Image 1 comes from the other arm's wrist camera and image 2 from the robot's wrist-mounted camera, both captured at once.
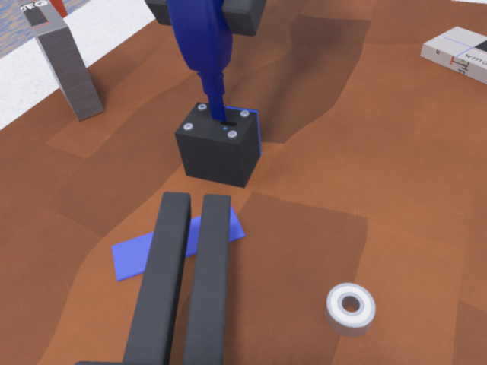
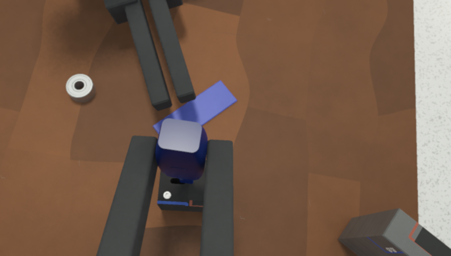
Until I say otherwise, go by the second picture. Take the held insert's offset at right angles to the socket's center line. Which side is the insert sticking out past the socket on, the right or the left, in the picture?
right
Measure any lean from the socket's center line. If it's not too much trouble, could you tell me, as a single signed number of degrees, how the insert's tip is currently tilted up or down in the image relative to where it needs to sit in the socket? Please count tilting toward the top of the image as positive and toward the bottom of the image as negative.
-3°
